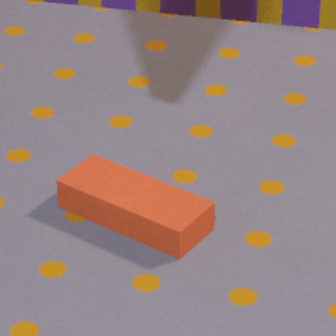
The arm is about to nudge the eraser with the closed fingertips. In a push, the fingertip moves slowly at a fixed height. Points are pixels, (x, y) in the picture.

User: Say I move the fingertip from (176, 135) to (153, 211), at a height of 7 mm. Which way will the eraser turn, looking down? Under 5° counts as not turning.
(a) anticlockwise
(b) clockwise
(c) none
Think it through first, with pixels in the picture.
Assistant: In the picture, it goes mostly down.
The center of mass is at (134, 205).
The push's line passes right of the center of mass.
Pushing down, right of the center of mass, turns it clockwise.
Answer: b
